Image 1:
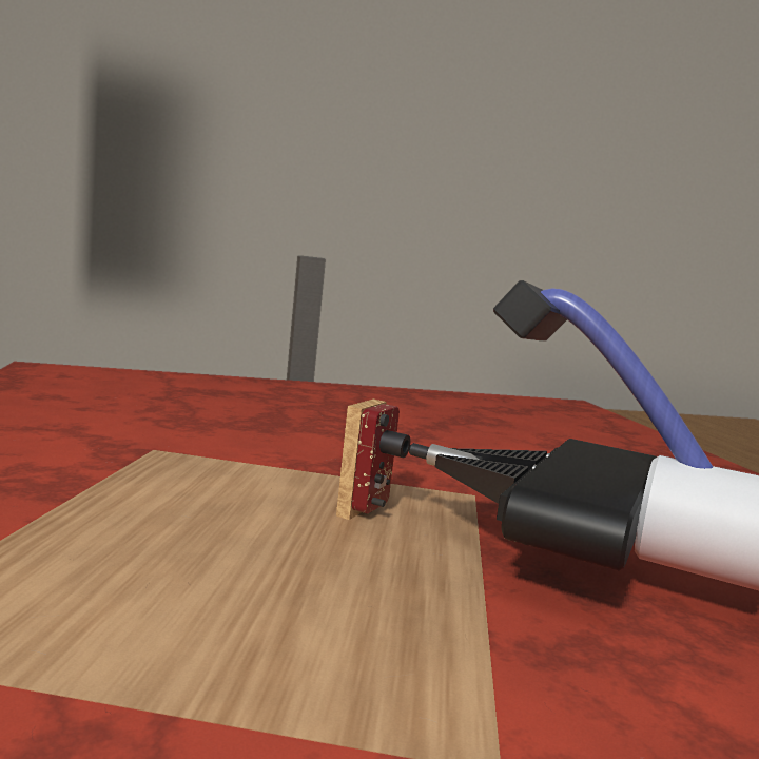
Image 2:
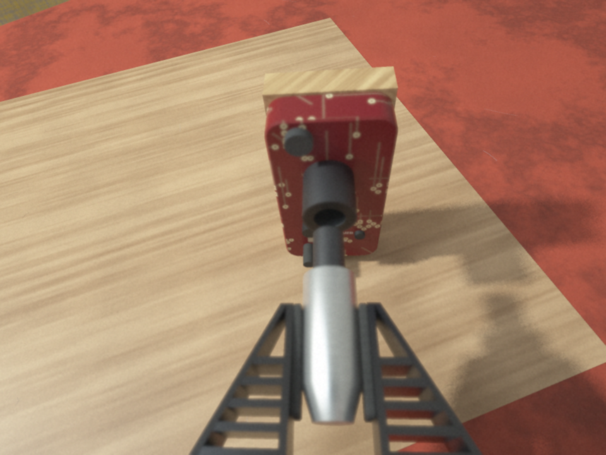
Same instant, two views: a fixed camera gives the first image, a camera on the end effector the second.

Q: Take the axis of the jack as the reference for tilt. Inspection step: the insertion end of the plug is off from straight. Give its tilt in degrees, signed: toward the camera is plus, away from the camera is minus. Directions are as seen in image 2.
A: 1.5°
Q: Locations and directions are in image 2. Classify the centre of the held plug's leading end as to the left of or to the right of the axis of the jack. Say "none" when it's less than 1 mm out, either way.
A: none
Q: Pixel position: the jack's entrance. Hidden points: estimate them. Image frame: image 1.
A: (405, 446)
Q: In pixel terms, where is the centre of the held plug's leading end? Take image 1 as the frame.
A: (410, 448)
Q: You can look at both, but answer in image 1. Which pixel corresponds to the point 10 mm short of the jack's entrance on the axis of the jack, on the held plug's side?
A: (419, 449)
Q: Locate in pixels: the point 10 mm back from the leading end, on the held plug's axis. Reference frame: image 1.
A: (424, 452)
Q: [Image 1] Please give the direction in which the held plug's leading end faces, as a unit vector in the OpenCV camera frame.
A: [-0.88, -0.20, 0.42]
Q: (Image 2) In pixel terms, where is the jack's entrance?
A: (329, 218)
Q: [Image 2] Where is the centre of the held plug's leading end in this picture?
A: (328, 230)
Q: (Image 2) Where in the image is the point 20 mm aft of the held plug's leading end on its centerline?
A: (329, 300)
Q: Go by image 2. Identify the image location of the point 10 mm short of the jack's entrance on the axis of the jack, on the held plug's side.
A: (330, 249)
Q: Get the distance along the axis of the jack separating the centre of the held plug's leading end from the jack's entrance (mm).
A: 3.8
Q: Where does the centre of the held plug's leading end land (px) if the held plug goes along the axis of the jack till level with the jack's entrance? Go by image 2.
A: (327, 219)
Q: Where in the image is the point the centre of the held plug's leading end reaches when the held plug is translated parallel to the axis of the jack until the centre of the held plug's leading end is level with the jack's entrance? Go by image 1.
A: (405, 447)
